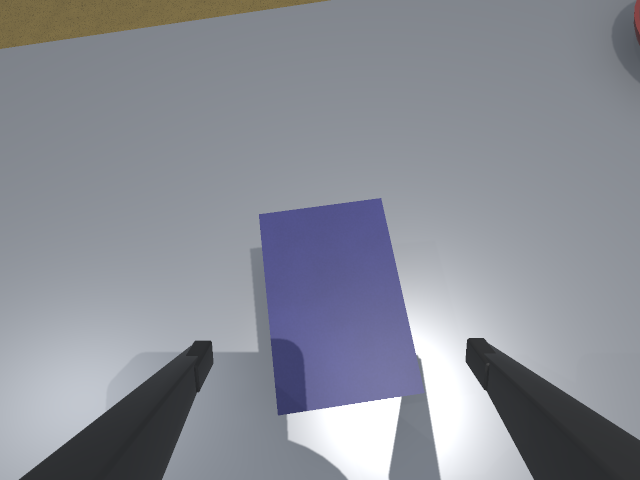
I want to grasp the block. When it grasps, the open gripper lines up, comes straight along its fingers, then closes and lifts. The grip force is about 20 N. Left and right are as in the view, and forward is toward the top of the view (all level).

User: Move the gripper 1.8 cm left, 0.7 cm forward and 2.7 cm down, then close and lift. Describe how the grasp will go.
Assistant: A finger hits the block on the way in.

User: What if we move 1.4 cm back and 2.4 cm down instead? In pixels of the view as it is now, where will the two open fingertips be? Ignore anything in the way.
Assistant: [225, 393] and [450, 392]

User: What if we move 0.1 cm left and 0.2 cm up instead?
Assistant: [208, 351] and [464, 349]

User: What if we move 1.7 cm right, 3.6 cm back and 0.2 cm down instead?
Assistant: [256, 465] and [532, 463]

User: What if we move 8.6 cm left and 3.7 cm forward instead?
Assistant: [4, 254] and [233, 252]

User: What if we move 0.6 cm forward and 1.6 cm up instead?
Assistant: [202, 327] and [479, 325]

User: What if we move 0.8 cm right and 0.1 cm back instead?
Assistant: [234, 355] and [487, 353]
